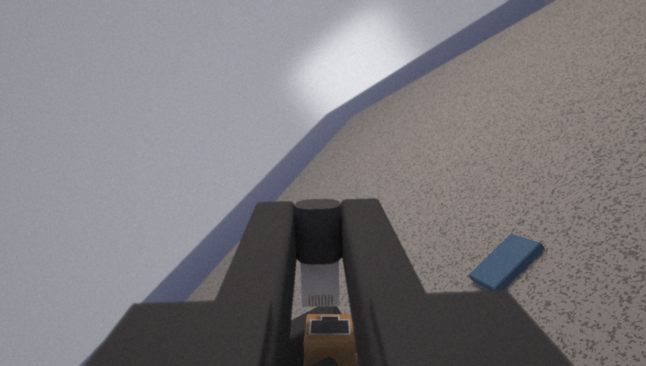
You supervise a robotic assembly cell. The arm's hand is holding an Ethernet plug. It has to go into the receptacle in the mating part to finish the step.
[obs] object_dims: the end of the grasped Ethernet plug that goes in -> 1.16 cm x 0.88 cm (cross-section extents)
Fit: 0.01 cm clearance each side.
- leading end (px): (320, 301)
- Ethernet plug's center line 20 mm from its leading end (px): (318, 241)
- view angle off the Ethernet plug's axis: 62°
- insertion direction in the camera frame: [0.03, 0.96, 0.27]
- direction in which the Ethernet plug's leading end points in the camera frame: [0.03, 0.98, 0.22]
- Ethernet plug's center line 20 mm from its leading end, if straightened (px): (318, 243)
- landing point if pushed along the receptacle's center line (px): (321, 320)
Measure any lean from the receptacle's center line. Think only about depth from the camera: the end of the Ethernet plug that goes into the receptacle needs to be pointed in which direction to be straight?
Away from the camera
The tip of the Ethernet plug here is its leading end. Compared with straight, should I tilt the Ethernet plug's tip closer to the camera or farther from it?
Farther from the camera.
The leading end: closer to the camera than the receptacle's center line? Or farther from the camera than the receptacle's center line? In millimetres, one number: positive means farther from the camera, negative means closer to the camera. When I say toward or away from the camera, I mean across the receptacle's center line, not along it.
3.4
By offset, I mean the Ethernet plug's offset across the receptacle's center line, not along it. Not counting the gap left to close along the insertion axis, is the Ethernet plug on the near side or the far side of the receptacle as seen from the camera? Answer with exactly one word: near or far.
far
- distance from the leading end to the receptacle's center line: 4.3 mm
